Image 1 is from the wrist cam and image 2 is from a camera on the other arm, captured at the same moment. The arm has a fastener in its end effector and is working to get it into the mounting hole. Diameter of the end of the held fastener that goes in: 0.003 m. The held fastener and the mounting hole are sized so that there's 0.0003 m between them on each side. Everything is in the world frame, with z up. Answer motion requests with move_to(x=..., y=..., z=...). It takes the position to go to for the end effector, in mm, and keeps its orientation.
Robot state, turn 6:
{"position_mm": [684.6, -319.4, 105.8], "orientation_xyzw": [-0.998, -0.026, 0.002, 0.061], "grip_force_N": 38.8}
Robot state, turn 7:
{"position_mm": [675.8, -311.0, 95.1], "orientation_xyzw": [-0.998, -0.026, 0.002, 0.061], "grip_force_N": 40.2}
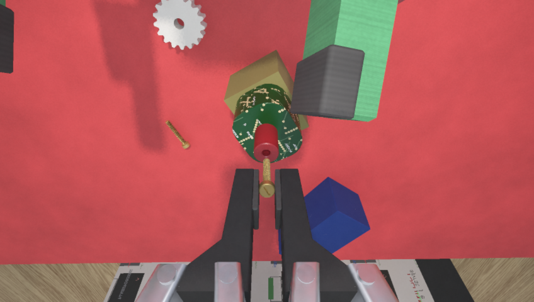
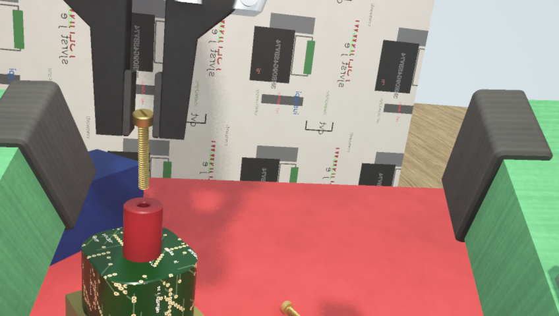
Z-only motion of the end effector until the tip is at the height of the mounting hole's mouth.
move_to(x=675.8, y=-311.0, z=89.5)
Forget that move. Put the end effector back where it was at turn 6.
move_to(x=684.6, y=-319.4, z=105.8)
